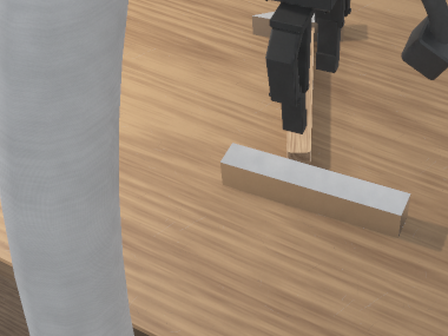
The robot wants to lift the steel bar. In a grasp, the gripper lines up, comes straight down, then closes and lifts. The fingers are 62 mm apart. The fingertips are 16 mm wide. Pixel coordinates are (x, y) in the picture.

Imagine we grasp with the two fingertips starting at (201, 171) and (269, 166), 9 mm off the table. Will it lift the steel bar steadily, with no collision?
No.
